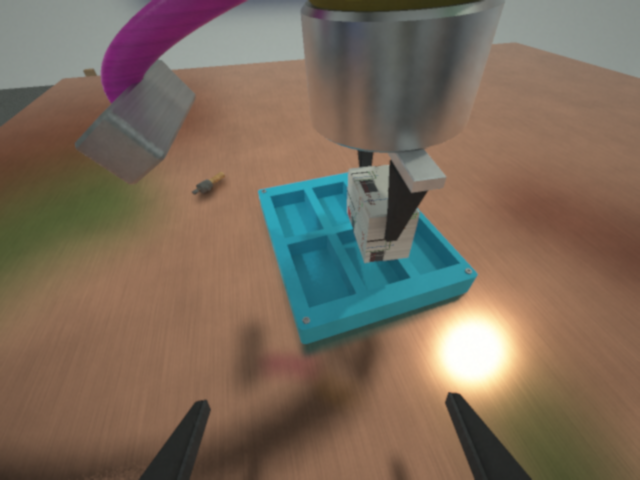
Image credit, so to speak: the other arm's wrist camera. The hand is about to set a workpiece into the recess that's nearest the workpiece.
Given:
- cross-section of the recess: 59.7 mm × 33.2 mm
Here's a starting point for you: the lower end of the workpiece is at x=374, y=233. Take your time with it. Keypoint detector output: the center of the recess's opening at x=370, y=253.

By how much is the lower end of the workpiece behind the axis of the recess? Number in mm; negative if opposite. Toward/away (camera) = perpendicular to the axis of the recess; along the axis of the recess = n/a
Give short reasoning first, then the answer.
Leading end at x=374, y=233, recess at x=370, y=253
Gap along the axis ≈ 19.0 mm
Pushed straight in, it lands at x=371, y=251
Its miss has a component of 2.6 px away from the viewer
Scale that way ≈ 0.96 px/mm
Offset = 2.6 / 0.96 = 2.7 mm
Answer: 2.7
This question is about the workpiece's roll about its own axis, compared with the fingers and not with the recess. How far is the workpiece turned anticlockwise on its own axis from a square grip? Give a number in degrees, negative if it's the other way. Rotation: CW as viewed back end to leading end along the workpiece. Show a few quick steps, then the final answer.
Across its leading end, its midline runs from x=355, y=235 to x=392, y=231
Square in the fingers, that would run from x=355, y=235 to x=392, y=231
So it's rolled about 0°
Answer: 0
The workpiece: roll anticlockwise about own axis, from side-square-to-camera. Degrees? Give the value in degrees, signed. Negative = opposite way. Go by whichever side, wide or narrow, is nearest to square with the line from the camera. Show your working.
Across its leading end, its midline runs from x=355, y=235 to x=392, y=231
Square to the camera, that would run from x=355, y=230 to x=393, y=235
So it's rolled about 20° anticlockwise
Answer: 20
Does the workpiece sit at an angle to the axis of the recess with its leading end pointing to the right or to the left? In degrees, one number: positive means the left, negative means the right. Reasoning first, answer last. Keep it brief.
Leading end at x=374, y=233
30 mm back along its center line: x=379, y=198
If it were straight, that would be at x=380, y=199
The difference has a component of 1.2 px to the left
At about 1.59 px/mm, that's 1.2 / 1.59 = 0.8 mm
Its back end leans asin(0.8 / 30) = 2° that way, so its leading end points to the right
Answer: -2
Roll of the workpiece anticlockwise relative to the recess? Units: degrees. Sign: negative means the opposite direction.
-11
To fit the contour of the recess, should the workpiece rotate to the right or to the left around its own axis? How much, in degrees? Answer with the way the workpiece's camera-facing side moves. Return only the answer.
right, 11°
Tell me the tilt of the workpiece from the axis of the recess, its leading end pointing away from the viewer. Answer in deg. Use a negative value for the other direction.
-2
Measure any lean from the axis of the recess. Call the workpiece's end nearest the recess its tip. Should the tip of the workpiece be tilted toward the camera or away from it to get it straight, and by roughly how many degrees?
Away from the camera, 2°
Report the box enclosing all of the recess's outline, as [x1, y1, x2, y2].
[335, 223, 410, 290]
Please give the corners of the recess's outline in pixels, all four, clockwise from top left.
x=335, y=232, x=373, y=223, x=410, y=277, x=367, y=290
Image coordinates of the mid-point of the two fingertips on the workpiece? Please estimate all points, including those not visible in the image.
x=376, y=207
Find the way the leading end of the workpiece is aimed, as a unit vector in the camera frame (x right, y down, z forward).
[0.03, 0.73, 0.68]
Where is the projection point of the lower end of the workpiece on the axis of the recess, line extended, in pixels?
x=373, y=235
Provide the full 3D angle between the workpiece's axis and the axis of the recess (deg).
2°
